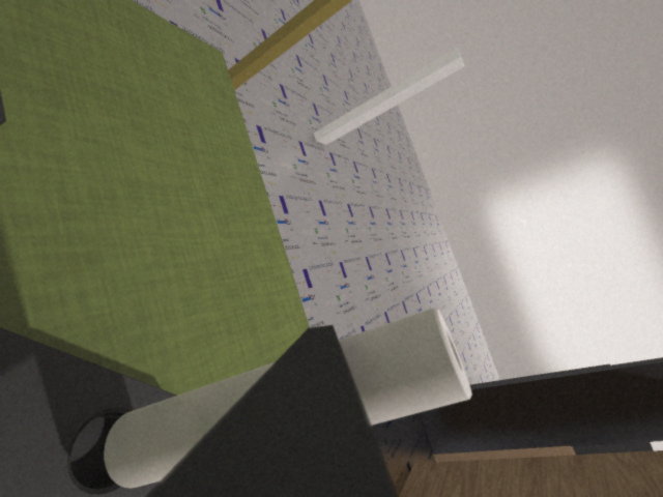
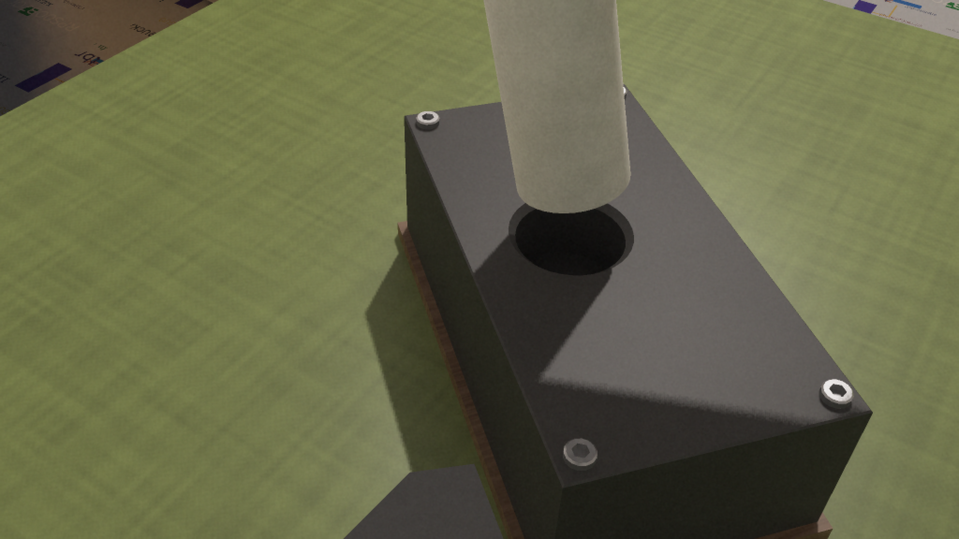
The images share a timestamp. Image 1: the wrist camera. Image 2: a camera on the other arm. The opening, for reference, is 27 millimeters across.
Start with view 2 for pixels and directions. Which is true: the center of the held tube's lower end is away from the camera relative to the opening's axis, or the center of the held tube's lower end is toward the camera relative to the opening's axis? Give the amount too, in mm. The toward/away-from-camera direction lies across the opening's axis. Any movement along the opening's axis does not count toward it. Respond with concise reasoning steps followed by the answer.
View 2: tip at (573, 179), opening at (571, 232)
View 1: tip at (136, 447), opening at (110, 448)
Let g be the gap along the axis, d the offset away from view 2's camera, and s the offset to the right in view 2
s ≈ -1.1 mm
In view 2 it looks 12.3 mm out along the axis: 0.76 g + 0.65 d = 12.3
In view 1 it looks 0.6 mm across the axis (down is positive): 0.69 d + 0.73 s = 0.6
Solving: g = 14.4 mm, d = 2.0 mm
=> Away, 2.0 mm

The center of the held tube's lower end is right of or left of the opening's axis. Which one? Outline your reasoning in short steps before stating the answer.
Tip at (573, 179), opening at (571, 232)
Gap along the axis ≈ 14.4 mm
Pushed straight in, it lands at (567, 226)
Its miss has a component of 4.5 px left
Scale that way ≈ 4.12 px/mm
Offset = 4.5 / 4.12 = 1.1 mm
=> Left

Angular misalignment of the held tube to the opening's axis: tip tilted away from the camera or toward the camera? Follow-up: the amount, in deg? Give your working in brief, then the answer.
If it were straight, the held tube would be seen about 53° from end-on
It's seen about 56° from end-on
Its back end leans 56 - 53 = 3° away from the camera, so its tip points toward the camera
=> Toward, 3 degrees

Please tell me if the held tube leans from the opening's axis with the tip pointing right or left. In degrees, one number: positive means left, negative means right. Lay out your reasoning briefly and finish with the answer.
Tip at (573, 179)
30 mm back along its center line: (558, 63)
If it were straight, that would be at (586, 67)
The difference has a component of 29.3 px left
At about 4.7 px/mm, that's 29.3 / 4.7 = 6.2 mm
Its back end leans asin(6.2 / 30) = 12° that way, so its tip points right
=> -12
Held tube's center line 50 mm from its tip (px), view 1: (243, 414)
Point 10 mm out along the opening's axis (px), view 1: (124, 446)
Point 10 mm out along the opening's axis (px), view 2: (575, 200)
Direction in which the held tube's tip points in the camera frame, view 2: [0.17, 0.77, 0.62]
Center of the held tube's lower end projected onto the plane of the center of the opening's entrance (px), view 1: (116, 449)

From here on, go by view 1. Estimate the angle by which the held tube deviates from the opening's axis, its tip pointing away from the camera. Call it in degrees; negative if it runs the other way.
-10

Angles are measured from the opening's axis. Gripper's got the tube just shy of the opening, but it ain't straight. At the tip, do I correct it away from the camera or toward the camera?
Away
